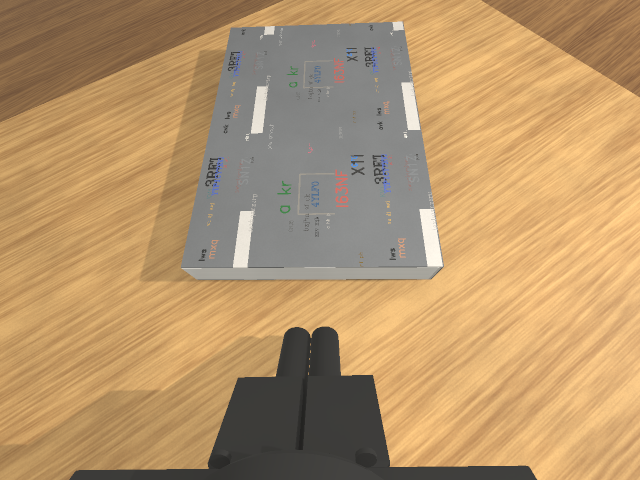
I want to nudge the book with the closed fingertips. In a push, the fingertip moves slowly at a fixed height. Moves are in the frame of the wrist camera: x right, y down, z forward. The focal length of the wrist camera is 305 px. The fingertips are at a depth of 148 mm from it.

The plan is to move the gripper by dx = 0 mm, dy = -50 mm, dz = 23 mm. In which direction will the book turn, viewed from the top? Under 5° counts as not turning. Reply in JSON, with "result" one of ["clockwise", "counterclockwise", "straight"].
{"result": "straight"}

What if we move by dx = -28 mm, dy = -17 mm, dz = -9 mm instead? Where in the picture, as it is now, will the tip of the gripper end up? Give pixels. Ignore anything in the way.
(248, 305)

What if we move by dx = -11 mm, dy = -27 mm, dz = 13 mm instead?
(290, 278)

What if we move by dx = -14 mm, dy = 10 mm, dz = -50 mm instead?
(262, 417)

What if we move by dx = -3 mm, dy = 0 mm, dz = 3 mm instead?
(305, 335)

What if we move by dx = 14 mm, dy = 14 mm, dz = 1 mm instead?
(340, 365)
